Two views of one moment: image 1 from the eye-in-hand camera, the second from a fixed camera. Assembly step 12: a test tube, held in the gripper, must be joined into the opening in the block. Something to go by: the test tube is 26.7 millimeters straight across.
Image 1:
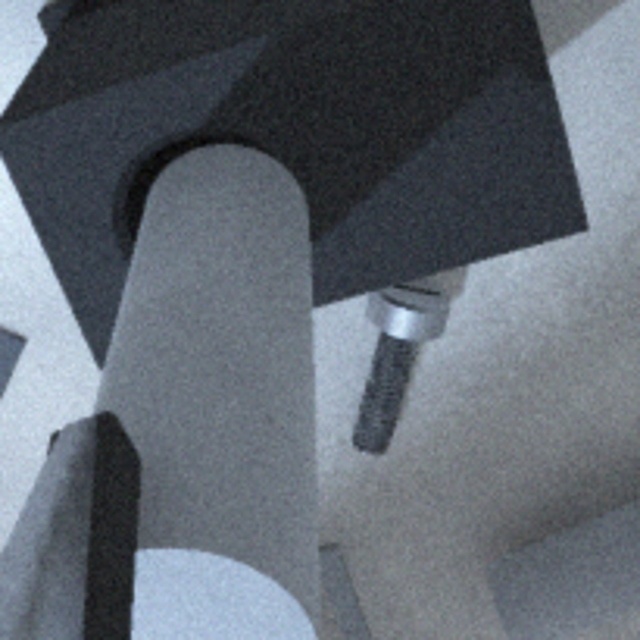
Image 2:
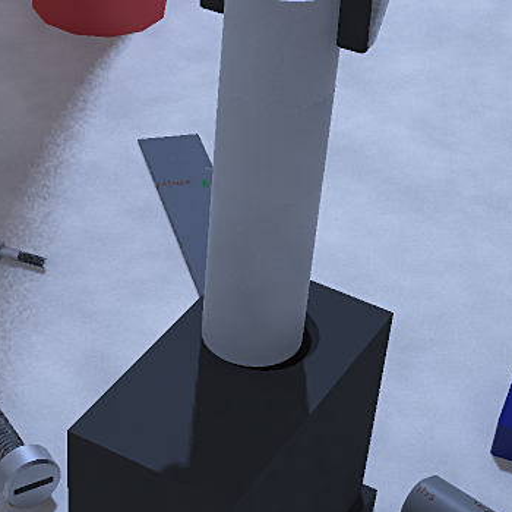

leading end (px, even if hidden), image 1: (226, 219)
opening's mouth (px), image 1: (206, 218)
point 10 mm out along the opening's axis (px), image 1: (202, 243)
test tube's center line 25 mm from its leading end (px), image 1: (219, 287)
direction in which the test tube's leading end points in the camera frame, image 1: [0.13, -0.55, 0.83]
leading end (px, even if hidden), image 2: (251, 336)
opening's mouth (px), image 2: (261, 332)
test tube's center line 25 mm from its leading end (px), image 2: (259, 259)
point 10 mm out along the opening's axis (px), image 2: (264, 302)
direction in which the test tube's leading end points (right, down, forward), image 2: [-0.05, 0.72, 0.69]
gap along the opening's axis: 0 mm
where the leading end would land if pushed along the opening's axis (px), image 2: (251, 337)
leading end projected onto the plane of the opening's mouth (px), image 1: (226, 219)

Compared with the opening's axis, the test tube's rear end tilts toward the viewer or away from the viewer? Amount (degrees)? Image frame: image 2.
0°
